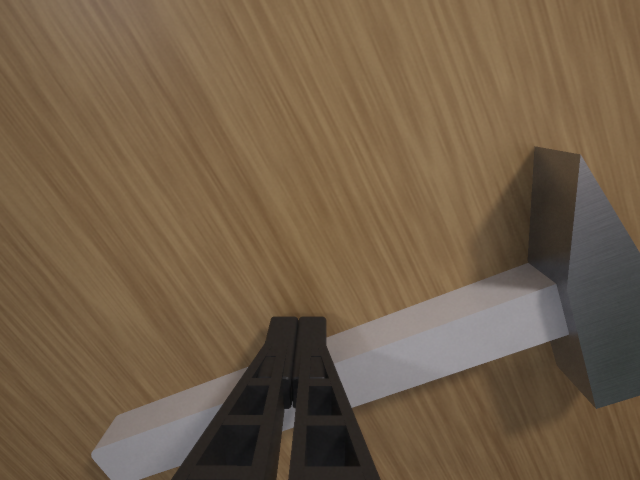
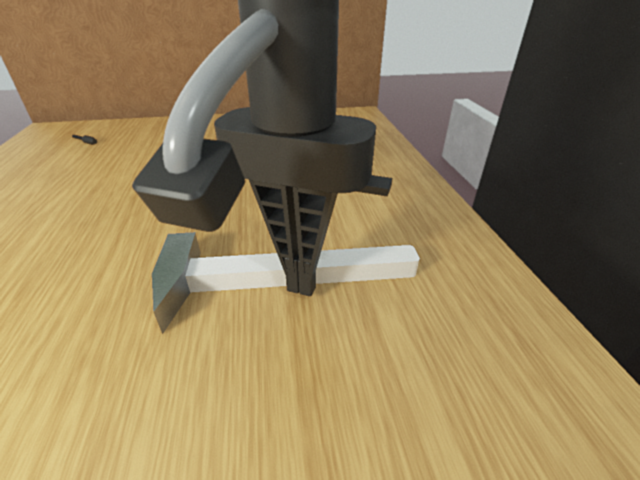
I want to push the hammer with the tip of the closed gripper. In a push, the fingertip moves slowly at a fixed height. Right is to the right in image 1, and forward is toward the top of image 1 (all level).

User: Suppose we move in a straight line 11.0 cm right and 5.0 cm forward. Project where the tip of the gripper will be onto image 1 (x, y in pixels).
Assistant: [600, 211]

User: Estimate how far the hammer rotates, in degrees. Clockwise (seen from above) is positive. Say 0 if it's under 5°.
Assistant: 35

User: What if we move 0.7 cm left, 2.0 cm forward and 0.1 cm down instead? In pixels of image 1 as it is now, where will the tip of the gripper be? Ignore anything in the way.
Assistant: [280, 284]
